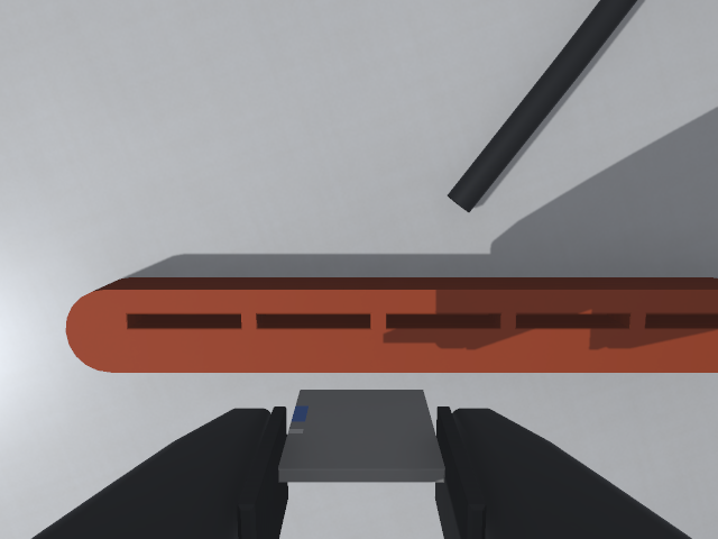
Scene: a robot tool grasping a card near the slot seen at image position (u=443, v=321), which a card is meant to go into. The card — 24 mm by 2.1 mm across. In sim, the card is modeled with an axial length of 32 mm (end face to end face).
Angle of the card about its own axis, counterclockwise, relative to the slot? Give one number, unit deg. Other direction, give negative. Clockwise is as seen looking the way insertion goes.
0
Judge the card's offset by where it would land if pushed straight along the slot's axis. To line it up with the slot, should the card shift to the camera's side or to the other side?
the camera's side
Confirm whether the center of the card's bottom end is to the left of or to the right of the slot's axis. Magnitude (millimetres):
20.0 mm left
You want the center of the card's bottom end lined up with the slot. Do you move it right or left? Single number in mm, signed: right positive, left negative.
20.0
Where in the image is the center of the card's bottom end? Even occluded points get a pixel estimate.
[361, 394]
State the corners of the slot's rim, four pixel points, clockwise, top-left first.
[386, 313], [500, 313], [500, 328], [386, 328]
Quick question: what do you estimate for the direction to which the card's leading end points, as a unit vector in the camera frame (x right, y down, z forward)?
[0.00, -0.17, 0.99]
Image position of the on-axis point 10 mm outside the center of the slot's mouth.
[450, 333]
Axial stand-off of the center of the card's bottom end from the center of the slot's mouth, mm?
17.8 mm
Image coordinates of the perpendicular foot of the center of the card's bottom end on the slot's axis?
[455, 343]
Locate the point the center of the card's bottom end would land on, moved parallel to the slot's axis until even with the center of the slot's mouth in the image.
[361, 365]
